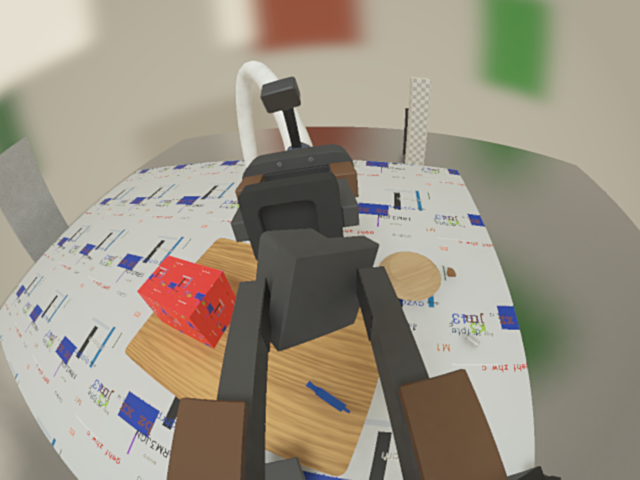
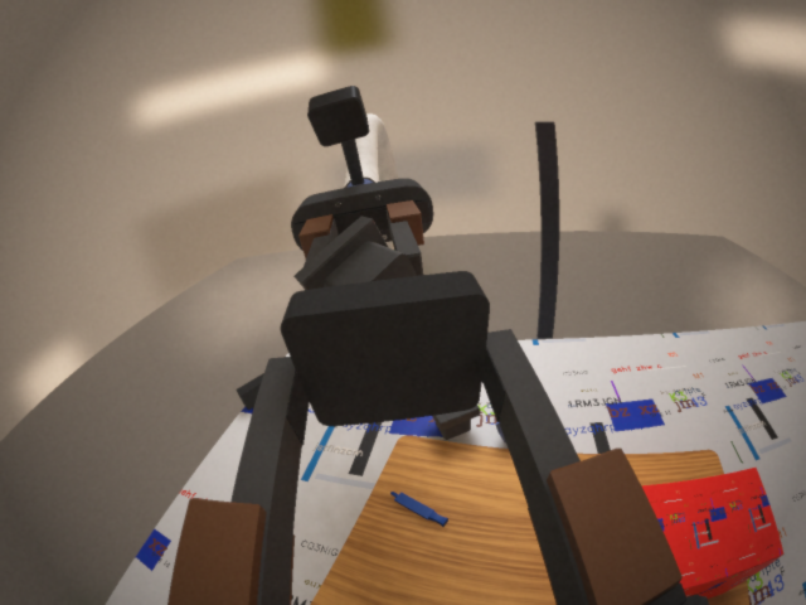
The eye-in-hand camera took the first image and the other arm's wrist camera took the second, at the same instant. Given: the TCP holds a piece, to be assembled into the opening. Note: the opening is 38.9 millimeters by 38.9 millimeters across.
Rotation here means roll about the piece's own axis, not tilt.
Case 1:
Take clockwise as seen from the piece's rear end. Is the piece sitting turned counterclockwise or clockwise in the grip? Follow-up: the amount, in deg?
20° clockwise

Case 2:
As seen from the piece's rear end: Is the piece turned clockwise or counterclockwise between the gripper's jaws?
clockwise

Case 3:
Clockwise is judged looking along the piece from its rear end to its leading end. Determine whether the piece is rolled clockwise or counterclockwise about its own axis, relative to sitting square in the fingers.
clockwise

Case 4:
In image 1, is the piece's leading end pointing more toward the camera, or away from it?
away
